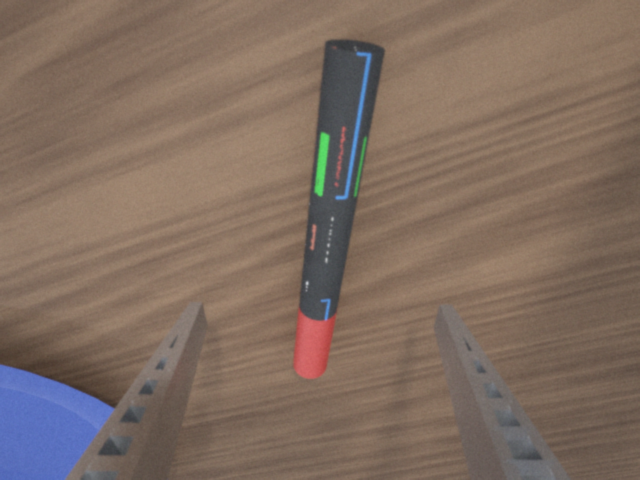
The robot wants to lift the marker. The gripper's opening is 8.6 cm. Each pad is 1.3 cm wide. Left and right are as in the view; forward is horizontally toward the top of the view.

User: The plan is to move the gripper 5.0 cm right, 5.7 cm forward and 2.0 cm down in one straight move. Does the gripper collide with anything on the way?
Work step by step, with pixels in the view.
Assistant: Path of the gripper's tip: (320, 315) to (474, 148)
Height above the table: 2.3 cm to 0.3 cm
After 6.2 cm, a finger hits the marker at (309, 203).
Answer: Yes
